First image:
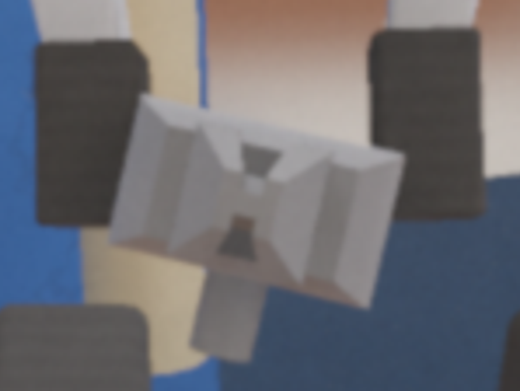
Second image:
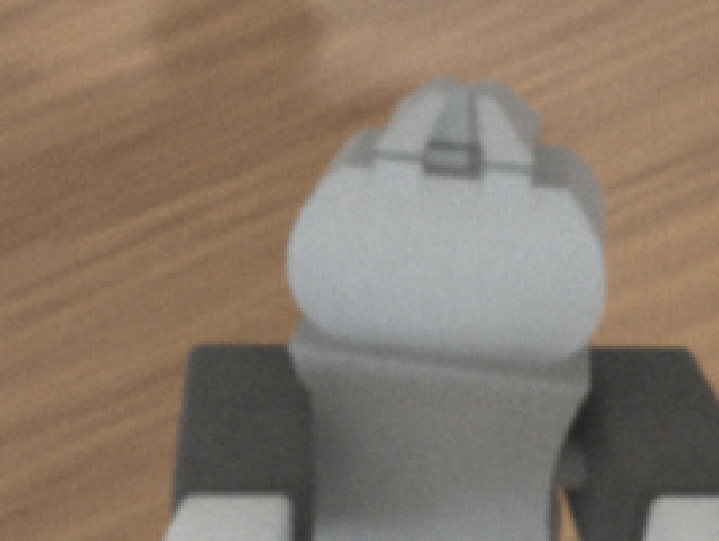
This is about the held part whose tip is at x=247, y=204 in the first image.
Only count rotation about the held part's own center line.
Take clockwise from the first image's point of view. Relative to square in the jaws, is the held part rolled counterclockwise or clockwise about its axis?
Clockwise
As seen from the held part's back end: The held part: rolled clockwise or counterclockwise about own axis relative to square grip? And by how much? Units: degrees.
Counterclockwise, 14.8°
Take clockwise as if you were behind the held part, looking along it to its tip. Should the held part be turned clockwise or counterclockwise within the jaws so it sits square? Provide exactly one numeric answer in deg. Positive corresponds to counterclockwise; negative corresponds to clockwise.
-14.8
